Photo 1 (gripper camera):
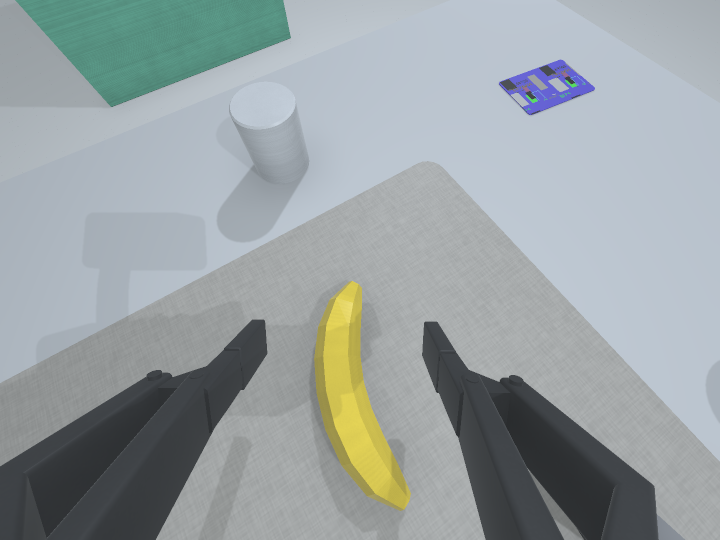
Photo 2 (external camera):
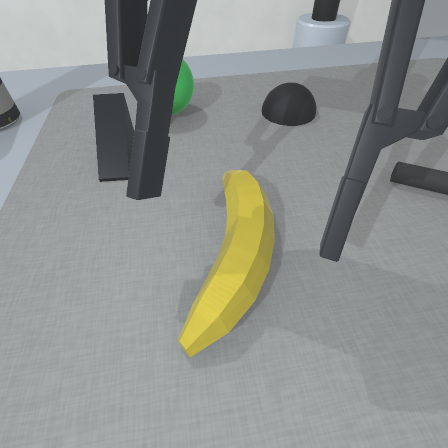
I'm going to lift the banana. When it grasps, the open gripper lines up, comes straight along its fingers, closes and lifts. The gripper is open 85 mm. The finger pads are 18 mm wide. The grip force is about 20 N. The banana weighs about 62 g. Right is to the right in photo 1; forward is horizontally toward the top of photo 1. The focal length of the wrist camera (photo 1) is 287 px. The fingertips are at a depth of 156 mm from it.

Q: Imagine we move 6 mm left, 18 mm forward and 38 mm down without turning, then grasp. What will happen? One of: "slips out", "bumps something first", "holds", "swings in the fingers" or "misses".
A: holds
